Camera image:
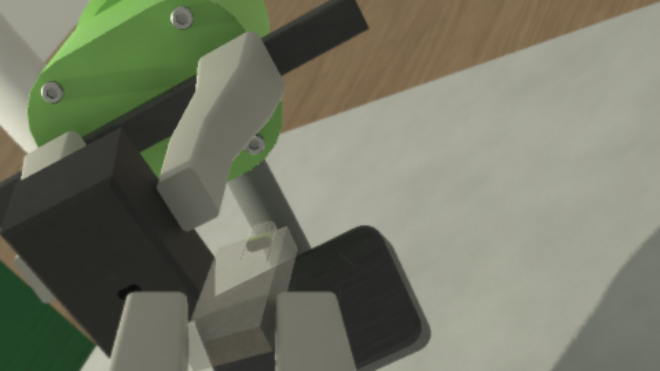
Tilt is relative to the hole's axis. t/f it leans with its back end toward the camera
true
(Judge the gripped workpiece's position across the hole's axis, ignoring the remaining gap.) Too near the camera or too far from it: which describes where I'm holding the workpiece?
Too near the camera.
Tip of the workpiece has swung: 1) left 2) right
2
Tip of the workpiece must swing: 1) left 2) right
1
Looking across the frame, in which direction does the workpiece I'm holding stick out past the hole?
To the right.
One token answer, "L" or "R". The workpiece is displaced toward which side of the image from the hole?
R
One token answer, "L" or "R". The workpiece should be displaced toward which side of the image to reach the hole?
L
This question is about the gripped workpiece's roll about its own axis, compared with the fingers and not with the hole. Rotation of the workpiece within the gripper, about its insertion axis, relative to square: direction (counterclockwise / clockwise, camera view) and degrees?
counterclockwise, 24.9°
